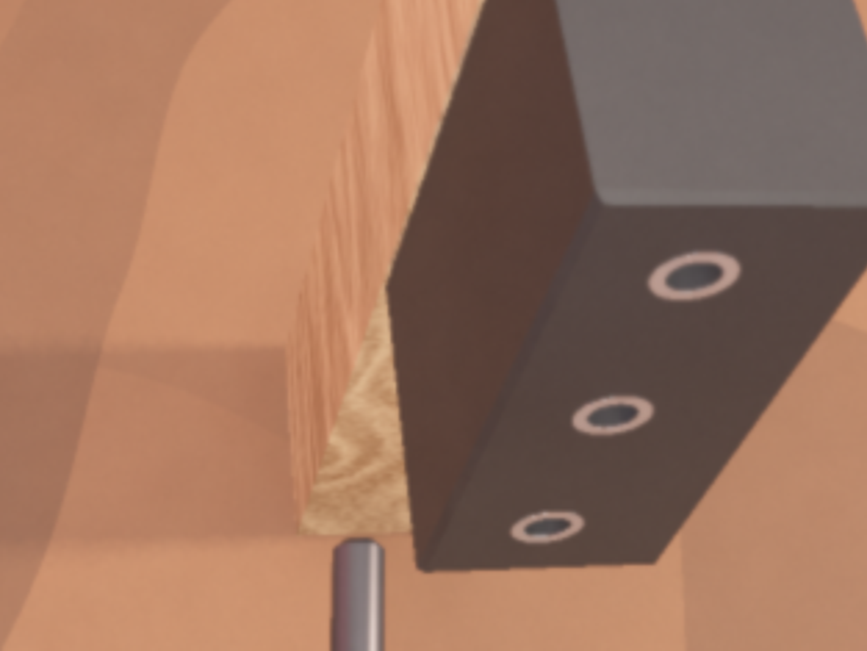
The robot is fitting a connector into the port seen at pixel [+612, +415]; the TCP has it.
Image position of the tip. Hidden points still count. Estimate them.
(358, 543)
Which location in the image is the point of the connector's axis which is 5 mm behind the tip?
(357, 613)
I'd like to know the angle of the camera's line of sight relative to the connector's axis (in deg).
71
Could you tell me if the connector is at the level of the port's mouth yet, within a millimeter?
No
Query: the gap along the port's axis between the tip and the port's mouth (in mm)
8.3
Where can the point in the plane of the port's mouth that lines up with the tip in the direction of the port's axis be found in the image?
(349, 437)
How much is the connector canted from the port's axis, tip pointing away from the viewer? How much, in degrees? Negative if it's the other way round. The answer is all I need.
-1
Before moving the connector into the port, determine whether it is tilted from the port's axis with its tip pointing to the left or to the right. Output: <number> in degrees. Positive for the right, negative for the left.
6
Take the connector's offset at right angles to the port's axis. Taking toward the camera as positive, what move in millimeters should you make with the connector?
-2.8 mm
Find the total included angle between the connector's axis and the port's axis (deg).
6
